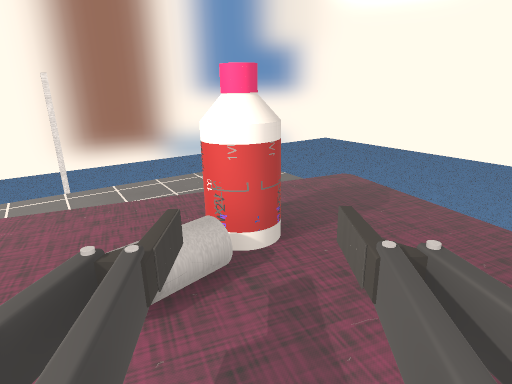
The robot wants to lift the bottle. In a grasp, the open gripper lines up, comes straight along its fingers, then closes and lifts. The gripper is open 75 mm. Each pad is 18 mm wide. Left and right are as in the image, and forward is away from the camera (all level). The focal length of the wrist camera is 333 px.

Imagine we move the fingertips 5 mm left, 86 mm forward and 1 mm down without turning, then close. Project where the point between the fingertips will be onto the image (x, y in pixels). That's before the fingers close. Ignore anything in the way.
[251, 180]

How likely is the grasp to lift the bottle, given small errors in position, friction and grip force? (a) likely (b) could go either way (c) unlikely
c
